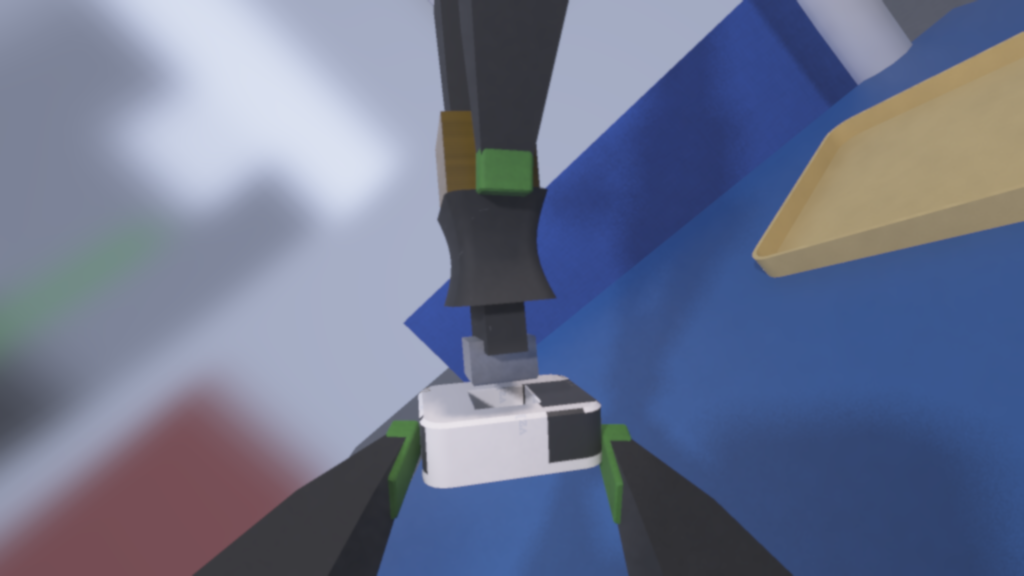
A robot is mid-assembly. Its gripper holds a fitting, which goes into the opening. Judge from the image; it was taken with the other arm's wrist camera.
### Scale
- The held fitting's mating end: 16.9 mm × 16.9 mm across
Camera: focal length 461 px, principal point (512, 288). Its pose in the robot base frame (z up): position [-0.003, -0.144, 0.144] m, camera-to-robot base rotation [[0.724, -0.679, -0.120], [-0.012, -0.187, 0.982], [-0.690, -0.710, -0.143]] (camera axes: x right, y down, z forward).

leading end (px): (500, 377)
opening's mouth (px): (502, 396)
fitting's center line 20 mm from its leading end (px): (494, 302)
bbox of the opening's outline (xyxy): [467, 385, 540, 409]
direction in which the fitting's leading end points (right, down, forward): [0.08, 1.00, -0.01]
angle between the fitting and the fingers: 7°
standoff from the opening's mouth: 8.4 mm
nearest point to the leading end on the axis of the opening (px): (501, 367)
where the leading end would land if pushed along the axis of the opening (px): (501, 408)
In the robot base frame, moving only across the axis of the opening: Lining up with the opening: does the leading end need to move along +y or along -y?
+y
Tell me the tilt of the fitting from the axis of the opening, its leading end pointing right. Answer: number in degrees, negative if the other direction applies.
2
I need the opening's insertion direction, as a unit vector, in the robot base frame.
[-0.66, -0.12, -0.74]
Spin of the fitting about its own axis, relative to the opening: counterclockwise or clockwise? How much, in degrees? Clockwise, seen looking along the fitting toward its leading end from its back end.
0°
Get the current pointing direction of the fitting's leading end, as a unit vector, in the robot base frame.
[-0.62, -0.20, -0.76]
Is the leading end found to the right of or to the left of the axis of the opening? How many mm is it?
0.4 mm left
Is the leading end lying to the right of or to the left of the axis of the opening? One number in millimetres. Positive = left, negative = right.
0.4
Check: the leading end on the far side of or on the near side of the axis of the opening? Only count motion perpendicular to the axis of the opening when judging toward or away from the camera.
near side
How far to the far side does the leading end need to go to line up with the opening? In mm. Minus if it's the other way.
10.5
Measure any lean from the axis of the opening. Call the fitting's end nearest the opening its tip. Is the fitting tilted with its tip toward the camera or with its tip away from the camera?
It's tilted 5° with its tip toward the camera.
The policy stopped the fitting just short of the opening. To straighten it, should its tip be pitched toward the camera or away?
Its tip should be pitched away from the camera.
